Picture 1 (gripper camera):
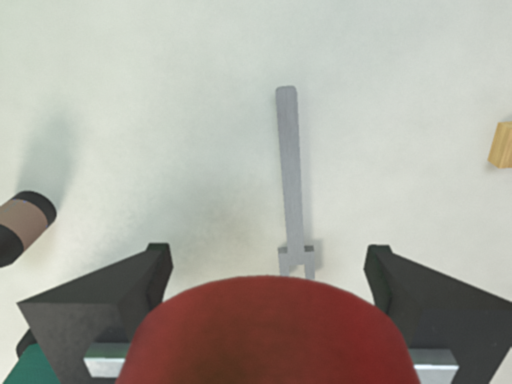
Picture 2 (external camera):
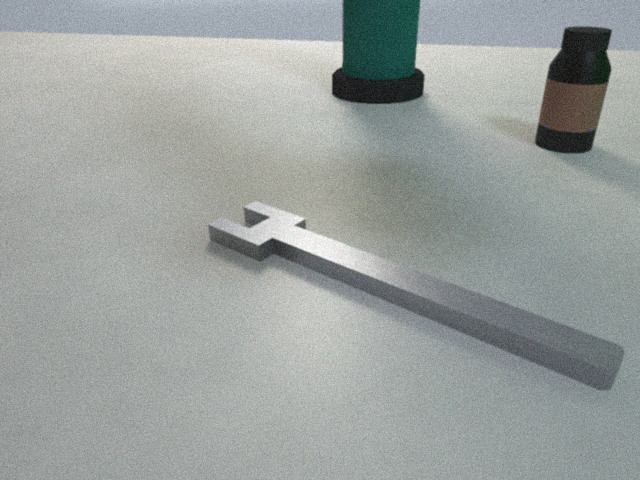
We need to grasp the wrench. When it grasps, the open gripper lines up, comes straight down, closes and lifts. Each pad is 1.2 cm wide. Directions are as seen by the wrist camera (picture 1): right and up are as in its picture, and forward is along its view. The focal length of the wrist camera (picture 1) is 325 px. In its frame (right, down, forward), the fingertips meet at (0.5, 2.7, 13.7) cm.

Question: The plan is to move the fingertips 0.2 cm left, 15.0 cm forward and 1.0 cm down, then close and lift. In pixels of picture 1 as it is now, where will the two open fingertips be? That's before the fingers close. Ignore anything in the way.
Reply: (214, 234) and (305, 234)

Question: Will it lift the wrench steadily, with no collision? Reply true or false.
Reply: false
